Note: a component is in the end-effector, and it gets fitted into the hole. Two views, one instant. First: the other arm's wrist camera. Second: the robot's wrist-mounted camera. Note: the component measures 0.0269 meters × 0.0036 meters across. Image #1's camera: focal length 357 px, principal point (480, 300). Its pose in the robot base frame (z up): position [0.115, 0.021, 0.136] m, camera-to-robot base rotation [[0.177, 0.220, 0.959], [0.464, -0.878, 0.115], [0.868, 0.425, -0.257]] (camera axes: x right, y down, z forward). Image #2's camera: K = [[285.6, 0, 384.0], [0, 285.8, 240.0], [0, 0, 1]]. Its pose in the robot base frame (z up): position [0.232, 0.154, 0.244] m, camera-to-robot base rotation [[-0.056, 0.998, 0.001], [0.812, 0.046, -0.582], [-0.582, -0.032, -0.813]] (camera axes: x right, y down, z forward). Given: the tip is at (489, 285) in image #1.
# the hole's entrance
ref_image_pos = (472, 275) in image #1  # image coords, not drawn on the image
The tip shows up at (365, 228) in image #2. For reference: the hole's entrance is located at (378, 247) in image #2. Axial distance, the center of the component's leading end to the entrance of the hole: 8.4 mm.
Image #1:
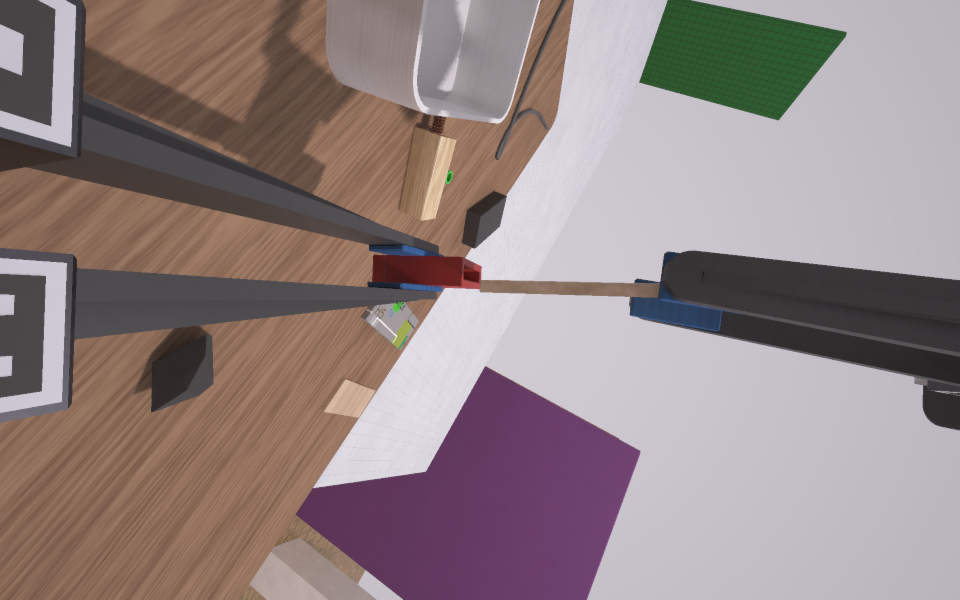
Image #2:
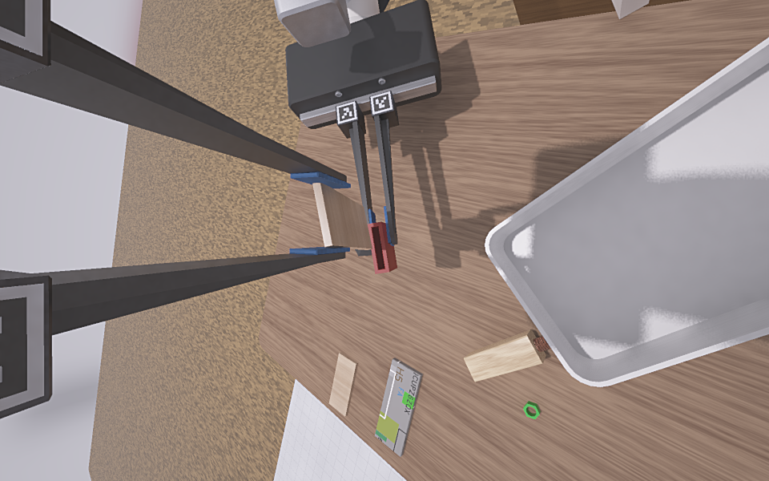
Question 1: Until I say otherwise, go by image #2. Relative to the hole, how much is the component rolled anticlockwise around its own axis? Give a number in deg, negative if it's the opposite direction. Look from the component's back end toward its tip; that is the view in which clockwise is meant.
+3
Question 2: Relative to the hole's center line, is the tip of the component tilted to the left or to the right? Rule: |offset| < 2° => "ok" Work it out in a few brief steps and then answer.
Tip at (365, 228)
50 mm back along its center line: (335, 218)
If it were straight, that would be at (334, 222)
The difference has a component of 0.6 px to the right
At about 2.08 px/mm, that's 0.6 / 2.08 = 0.3 mm
Its back end leans asin(0.3 / 50) = 0° that way
Answer: ok
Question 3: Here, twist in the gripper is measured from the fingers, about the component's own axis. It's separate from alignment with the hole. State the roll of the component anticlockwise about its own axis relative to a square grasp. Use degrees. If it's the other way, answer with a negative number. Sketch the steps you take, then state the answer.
Across its tip, its midline runs from (361, 207) to (369, 249)
Square in the fingers, that would run from (366, 206) to (364, 249)
So it's rolled about 14° anticlockwise
Answer: +14
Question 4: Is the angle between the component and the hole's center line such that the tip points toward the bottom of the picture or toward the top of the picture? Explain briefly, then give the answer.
Tip at (365, 228)
50 mm back along its center line: (335, 218)
If it were straight, that would be at (334, 222)
The difference has a component of 4.3 px toward the top of the picture
At about 2.21 px/mm, that's 4.3 / 2.21 = 1.9 mm
Its back end leans asin(1.9 / 50) = 2° that way, so its tip points toward the bottom of the picture
Answer: down
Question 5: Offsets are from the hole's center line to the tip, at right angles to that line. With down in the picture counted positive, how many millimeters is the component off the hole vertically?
-12.3 mm
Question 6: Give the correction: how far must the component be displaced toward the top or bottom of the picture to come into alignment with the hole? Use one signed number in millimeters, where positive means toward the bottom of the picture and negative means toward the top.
+12.3 mm
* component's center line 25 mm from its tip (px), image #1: (568, 287)
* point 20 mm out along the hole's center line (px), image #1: (527, 277)
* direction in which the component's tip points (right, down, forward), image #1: [-0.97, -0.03, 0.23]
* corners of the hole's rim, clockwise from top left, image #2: (371, 227), (378, 226), (385, 268), (378, 269)
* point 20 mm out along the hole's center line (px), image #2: (369, 248)
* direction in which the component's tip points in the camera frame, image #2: [0.21, 0.05, 0.98]
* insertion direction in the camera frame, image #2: [0.22, 0.01, 0.98]
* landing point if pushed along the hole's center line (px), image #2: (369, 229)
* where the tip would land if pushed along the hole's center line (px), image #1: (463, 284)
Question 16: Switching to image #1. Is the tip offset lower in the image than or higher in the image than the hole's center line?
lower
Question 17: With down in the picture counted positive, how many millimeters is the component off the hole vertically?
3.3 mm
